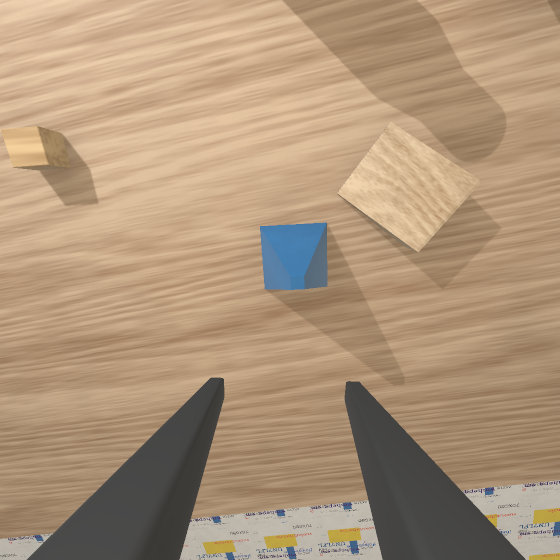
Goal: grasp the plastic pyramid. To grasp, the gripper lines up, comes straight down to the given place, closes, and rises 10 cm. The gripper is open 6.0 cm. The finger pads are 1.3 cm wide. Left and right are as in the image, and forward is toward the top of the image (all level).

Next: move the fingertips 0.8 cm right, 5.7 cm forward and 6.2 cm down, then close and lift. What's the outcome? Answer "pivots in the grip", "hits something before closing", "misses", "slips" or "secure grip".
secure grip

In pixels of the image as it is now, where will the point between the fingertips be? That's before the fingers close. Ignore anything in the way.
[298, 251]

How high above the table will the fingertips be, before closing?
4.0 cm
